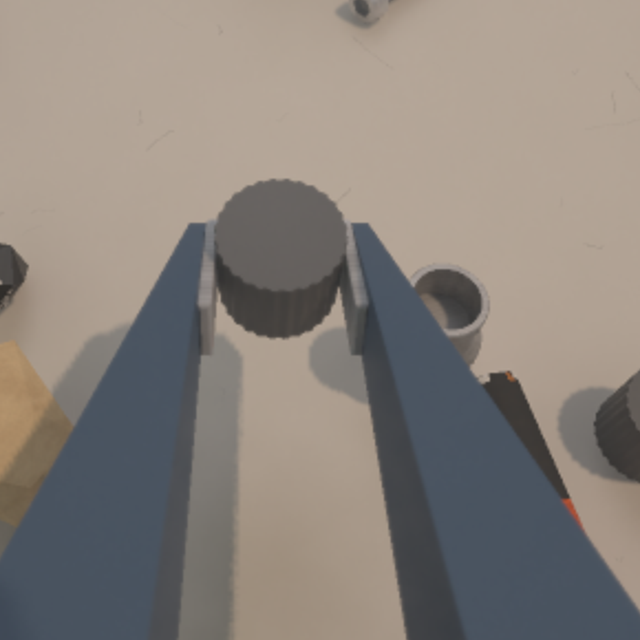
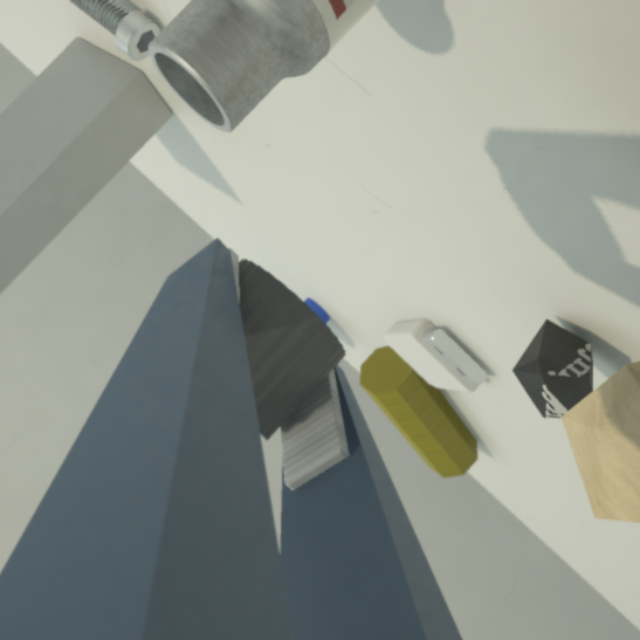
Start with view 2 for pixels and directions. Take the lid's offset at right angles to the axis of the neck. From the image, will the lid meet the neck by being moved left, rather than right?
Yes
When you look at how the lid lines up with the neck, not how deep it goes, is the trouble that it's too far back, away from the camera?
Yes
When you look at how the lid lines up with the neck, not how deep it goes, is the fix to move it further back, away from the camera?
No
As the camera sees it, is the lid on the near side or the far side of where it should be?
the far side
